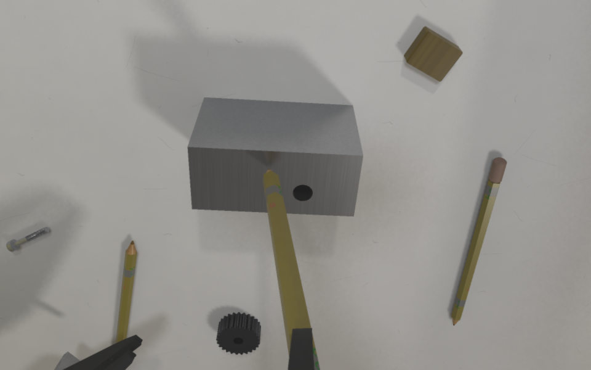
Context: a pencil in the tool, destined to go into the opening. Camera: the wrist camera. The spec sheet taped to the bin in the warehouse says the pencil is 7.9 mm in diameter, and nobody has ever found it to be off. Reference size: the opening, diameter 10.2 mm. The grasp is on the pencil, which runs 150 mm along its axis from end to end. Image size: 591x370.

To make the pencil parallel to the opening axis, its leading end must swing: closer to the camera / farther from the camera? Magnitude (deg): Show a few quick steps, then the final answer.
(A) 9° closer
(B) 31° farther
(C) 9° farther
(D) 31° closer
Leading end at (269, 169)
50 mm back along its center line: (278, 221)
If it were straight, that would be at (263, 237)
The difference has a component of 15.1 px closer to the camera
At about 1.91 px/mm, that's 15.1 / 1.91 = 7.9 mm
Its rear end leans asin(7.9 / 50) = 9° that way, so its leading end points farther from the camera
Answer: A
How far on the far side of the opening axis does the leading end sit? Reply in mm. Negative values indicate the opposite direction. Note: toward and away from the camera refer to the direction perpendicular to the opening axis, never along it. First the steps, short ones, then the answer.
Leading end at (269, 169), opening at (302, 193)
Gap along the axis ≈ 1.8 mm
Pushed straight in, it lands at (269, 167)
Its miss has a component of 24.5 px closer to the camera
Scale that way ≈ 1.66 px/mm
Offset = 24.5 / 1.66 = 14.8 mm
Answer: -14.8
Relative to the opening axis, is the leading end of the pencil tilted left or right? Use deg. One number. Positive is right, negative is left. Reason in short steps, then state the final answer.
Leading end at (269, 169)
50 mm back along its center line: (278, 221)
If it were straight, that would be at (263, 237)
The difference has a component of 14.3 px right
At about 2.48 px/mm, that's 14.3 / 2.48 = 5.8 mm
Its rear end leans asin(5.8 / 50) = 7° that way, so its leading end points left
Answer: -7
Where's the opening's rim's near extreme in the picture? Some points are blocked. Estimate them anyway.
(303, 184)
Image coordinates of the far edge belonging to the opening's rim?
(302, 201)
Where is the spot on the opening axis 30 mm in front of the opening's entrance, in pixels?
(303, 231)
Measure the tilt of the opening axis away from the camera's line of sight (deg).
36
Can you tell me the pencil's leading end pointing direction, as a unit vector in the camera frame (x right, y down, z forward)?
[-0.13, -0.43, 0.89]
